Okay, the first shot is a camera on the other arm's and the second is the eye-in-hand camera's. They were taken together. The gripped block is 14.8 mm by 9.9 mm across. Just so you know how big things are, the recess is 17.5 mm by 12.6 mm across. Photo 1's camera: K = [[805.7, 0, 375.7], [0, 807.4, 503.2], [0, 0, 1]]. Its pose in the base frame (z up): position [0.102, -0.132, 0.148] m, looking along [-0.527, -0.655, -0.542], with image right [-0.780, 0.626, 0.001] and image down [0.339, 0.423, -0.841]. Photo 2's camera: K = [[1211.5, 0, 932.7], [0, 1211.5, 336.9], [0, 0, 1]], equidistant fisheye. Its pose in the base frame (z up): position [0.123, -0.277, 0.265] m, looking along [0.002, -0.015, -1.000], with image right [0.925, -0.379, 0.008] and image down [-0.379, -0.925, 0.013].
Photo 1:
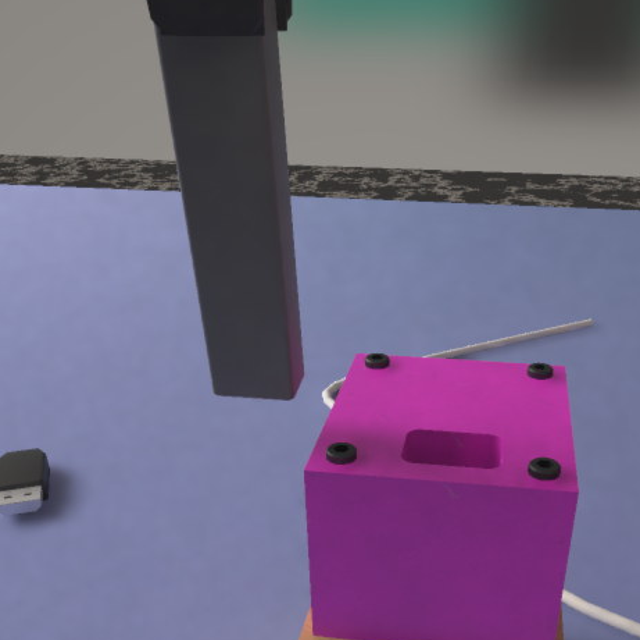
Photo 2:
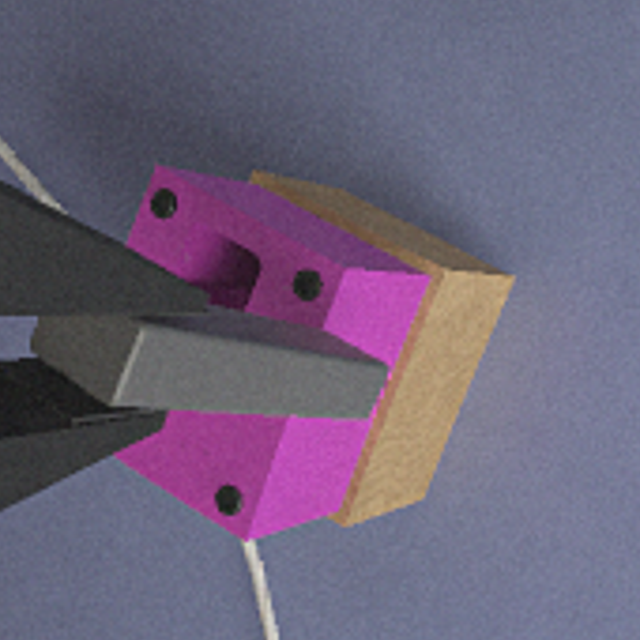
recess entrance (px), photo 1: [452, 448]
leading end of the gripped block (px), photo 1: [259, 385]
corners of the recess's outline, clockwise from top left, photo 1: [408, 428], [503, 435], [501, 469], [399, 462]
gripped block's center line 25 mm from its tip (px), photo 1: [243, 249]
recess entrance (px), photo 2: [216, 271]
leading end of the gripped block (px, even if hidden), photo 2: [343, 374]
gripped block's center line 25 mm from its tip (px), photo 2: [272, 364]
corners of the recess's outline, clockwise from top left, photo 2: [193, 218], [265, 259], [239, 326], [169, 284]
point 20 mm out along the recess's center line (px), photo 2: [151, 267]
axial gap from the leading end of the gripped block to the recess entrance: 8.6 mm
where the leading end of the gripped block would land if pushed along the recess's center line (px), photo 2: [367, 372]
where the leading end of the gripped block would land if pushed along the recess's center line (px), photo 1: [263, 428]
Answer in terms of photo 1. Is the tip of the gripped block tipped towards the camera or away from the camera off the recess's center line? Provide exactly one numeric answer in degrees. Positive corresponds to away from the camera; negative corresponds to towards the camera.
+6
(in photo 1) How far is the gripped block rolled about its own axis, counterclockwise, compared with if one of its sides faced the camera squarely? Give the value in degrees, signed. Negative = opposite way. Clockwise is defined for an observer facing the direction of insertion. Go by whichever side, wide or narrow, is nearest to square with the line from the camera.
-18
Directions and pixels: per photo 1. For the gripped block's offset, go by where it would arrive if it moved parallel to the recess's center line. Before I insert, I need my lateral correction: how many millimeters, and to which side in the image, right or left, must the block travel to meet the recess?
34.3 mm, right
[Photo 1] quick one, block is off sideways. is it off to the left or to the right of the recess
to the left
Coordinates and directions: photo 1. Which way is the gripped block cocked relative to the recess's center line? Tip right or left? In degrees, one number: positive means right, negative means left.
+1
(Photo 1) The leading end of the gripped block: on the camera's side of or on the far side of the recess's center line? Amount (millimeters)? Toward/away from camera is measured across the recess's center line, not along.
far side, 8.7 mm
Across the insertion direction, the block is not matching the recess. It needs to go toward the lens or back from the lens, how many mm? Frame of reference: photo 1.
Toward the lens, 8.7 mm.
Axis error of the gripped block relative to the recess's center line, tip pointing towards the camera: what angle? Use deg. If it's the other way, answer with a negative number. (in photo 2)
-3
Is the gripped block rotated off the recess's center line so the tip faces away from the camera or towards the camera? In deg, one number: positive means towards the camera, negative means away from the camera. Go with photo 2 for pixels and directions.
-3
